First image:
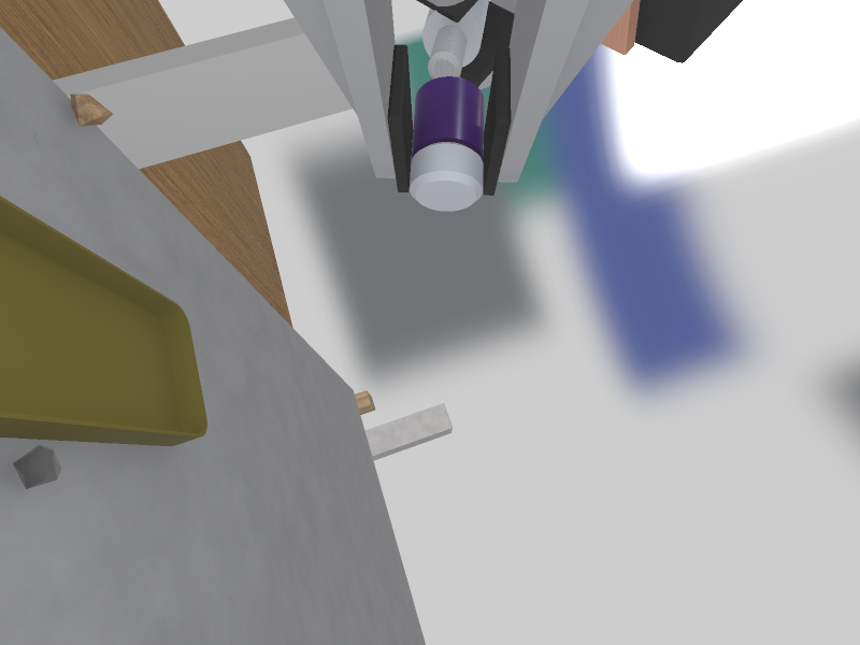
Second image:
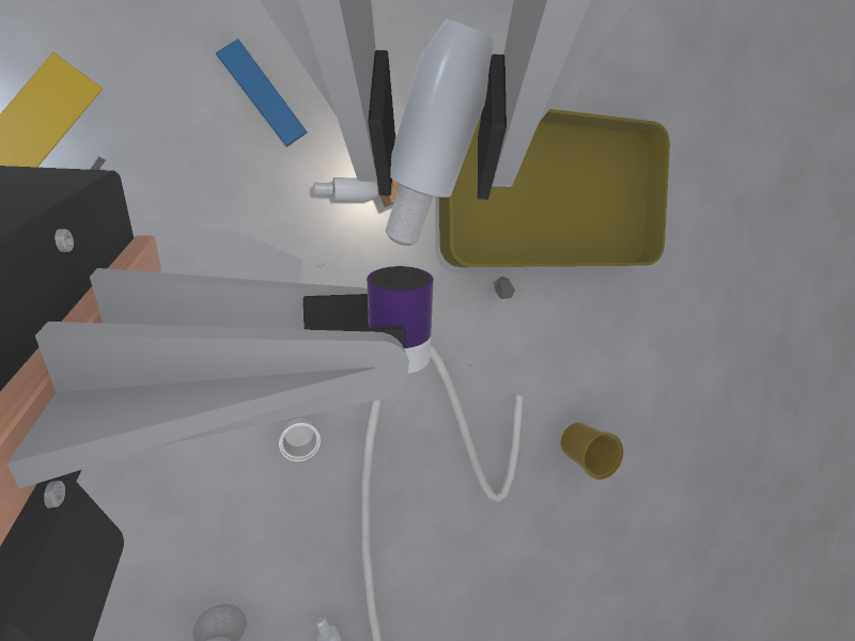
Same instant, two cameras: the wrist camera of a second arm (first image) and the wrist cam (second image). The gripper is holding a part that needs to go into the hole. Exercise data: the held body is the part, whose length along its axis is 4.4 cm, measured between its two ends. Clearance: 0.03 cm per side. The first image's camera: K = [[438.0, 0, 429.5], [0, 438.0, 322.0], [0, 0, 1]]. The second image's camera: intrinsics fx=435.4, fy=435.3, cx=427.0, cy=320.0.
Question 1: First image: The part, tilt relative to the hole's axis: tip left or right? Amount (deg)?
Left, 7°
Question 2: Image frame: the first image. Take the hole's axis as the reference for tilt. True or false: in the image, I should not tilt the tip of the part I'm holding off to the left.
True
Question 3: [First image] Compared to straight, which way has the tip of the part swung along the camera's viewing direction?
Toward the camera
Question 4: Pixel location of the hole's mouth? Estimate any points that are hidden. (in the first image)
(449,103)
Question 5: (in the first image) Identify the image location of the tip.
(443,71)
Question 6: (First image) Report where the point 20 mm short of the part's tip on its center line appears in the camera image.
(454,26)
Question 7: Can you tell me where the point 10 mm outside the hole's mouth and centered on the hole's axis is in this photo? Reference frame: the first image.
(450,67)
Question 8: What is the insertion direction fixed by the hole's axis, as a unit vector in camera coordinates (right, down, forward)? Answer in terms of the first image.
[-0.04, 0.97, -0.23]
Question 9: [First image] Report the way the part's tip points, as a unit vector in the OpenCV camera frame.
[-0.16, 0.86, -0.48]
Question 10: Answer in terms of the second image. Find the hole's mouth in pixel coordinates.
(400,278)
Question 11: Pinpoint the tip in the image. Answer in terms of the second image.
(400,240)
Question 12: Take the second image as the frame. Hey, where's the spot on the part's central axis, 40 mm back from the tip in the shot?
(462,52)
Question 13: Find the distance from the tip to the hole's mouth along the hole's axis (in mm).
9.0 mm
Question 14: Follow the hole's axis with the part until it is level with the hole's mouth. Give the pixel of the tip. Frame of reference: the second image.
(400,275)
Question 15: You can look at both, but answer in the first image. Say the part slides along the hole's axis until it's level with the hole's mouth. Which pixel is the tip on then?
(442,104)
